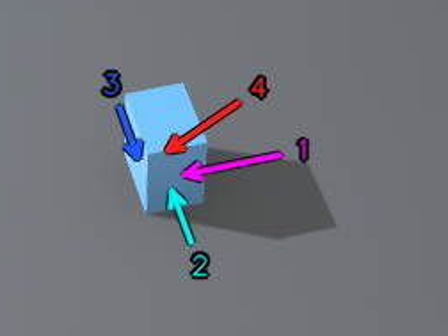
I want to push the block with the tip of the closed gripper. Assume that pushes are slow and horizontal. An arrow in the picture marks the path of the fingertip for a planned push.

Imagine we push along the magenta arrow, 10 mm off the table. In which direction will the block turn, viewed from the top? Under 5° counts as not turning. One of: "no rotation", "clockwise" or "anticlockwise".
clockwise

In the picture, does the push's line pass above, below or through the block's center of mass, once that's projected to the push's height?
Below it

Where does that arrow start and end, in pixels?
From (279, 155) to (185, 174)
